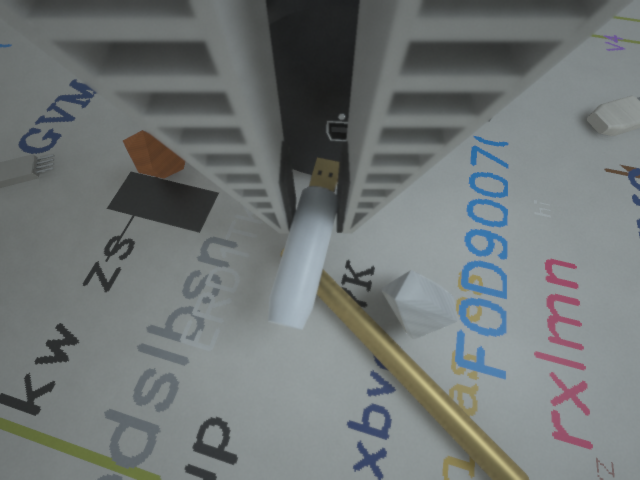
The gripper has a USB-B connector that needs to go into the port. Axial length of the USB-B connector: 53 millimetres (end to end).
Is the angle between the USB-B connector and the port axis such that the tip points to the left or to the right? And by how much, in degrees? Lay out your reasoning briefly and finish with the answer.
Tip at (329, 166)
50 mm back along its center line: (288, 314)
If it were straight, that would be at (316, 317)
The difference has a component of 29.2 px to the left
At about 3.67 px/mm, that's 29.2 / 3.67 = 8.0 mm
Its tail end leans asin(8.0 / 50) = 9° that way, so its tip points to the right
Answer: 9° right
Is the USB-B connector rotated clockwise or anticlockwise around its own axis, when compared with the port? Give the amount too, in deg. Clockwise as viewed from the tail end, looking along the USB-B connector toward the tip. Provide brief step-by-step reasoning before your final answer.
Across its tip, its midline runs from (317, 163) to (340, 168)
Matched to the port, that would run from (317, 163) to (340, 168)
So it's rolled about 0°
Answer: 0°
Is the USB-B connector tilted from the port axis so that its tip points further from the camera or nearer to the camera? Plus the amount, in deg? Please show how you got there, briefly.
If it were straight, the USB-B connector would be seen about 52° from end-on
It's seen about 55° from end-on
Its tail end leans 55 - 52 = 3° further from the camera, so its tip points nearer to the camera
Answer: 3° nearer
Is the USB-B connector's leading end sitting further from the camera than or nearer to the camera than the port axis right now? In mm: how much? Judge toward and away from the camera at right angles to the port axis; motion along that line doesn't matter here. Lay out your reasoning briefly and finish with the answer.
Tip at (329, 166), port at (340, 131)
Gap along the axis ≈ 13.1 mm
Pushed straight in, it lands at (331, 136)
Its miss has a component of 5.1 px further from the camera
Scale that way ≈ 2.11 px/mm
Offset = 5.1 / 2.11 = 2.4 mm
Answer: 2.4 mm further
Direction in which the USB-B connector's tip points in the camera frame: [0.24, -0.91, 0.35]
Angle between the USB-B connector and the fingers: 93°
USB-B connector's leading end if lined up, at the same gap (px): (338, 162)
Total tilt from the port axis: 9°
